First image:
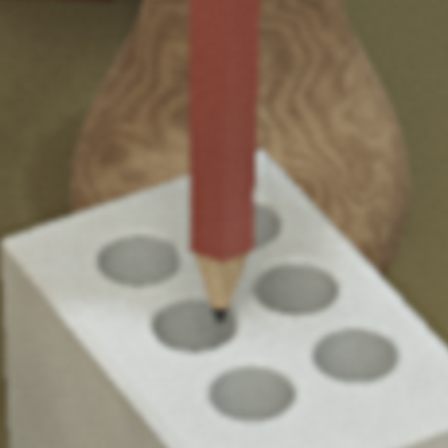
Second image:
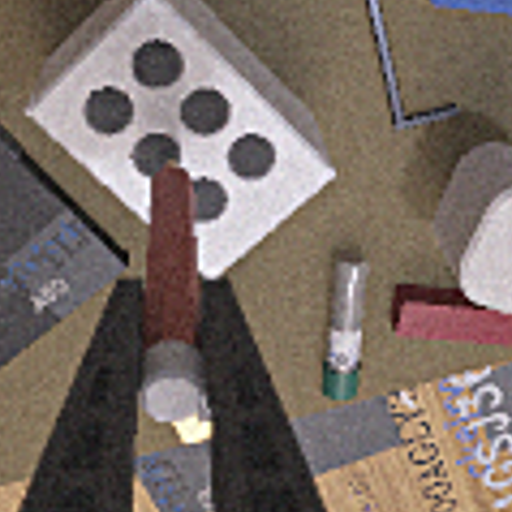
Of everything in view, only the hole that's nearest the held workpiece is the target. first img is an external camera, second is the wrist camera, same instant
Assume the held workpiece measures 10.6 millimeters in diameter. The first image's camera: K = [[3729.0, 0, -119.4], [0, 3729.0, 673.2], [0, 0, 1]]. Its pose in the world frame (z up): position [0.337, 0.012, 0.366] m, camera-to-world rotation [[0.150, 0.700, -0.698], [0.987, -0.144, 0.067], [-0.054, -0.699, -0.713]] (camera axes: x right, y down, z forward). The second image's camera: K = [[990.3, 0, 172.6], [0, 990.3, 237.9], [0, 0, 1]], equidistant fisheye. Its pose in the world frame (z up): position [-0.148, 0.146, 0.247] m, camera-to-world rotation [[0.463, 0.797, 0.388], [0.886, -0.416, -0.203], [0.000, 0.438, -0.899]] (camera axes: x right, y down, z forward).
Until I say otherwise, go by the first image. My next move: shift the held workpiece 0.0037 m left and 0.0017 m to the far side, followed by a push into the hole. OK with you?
Yes. It's already straight, so go ahead.
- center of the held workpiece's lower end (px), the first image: [220, 321]
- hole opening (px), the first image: [194, 323]
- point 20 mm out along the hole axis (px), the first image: [195, 214]
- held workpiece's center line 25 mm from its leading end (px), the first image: [222, 184]
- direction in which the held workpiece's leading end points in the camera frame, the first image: [0.05, 0.70, 0.71]
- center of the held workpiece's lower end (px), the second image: [172, 161]
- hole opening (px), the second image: [156, 156]
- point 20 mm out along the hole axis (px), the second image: [155, 187]
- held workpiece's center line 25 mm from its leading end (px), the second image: [172, 201]
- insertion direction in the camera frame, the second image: [0.00, -0.44, 0.90]
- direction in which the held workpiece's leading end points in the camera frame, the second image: [0.00, -0.44, 0.90]
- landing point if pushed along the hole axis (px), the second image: [172, 158]
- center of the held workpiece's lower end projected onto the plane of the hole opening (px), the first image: [220, 330]
